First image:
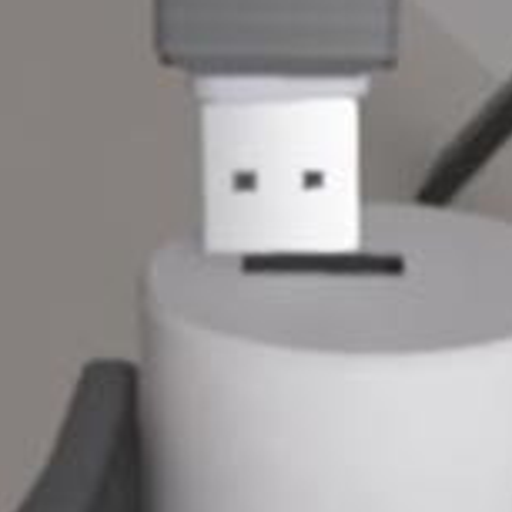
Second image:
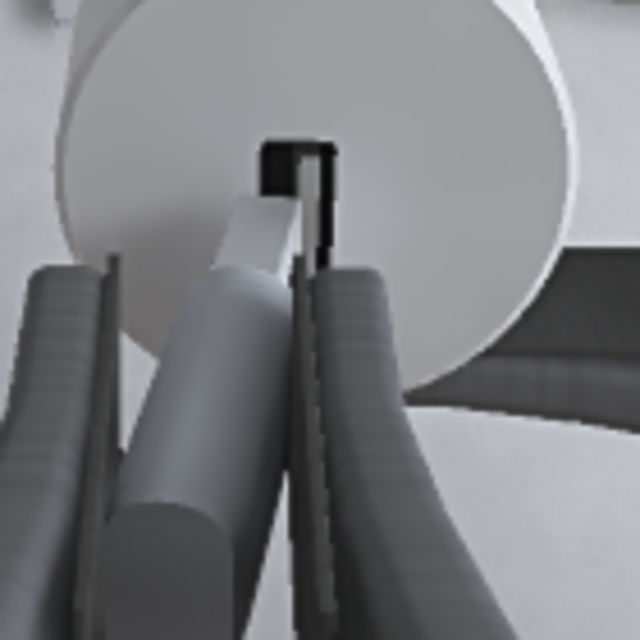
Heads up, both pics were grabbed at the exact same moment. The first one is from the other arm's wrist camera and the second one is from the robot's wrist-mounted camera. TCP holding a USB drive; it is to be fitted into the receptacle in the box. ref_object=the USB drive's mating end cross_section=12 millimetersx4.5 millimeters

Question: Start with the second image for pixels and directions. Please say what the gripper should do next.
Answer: Swing the USB drive's back end 9 degrees right, pivoting on its leading end. Move the USB drive 2.0 mm right and 3.1 mm to the near side. Then slide it straight in.

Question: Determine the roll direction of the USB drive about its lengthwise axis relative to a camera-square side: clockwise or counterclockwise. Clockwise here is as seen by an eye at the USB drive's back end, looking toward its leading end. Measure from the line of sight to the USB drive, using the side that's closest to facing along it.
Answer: Counterclockwise
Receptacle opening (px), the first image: x=323, y=263
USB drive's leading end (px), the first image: x=282, y=248
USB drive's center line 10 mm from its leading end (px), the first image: x=279, y=122
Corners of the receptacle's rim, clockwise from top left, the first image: x=244, y=251, x=403, y=253, x=405, y=276, x=239, y=274
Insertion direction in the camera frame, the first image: [-0.03, 0.96, 0.27]
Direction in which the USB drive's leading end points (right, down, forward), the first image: [0.01, 0.99, 0.11]
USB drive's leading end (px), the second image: x=268, y=274
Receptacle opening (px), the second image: x=295, y=226
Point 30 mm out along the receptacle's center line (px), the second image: x=311, y=447
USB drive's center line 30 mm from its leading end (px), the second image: x=193, y=516
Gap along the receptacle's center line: 0.7 mm
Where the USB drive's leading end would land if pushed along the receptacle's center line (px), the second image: x=268, y=270
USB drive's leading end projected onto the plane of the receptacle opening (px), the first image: x=282, y=255

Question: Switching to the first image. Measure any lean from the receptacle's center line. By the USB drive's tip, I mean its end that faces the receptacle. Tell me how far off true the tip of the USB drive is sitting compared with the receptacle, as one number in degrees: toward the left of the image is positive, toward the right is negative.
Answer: -2°
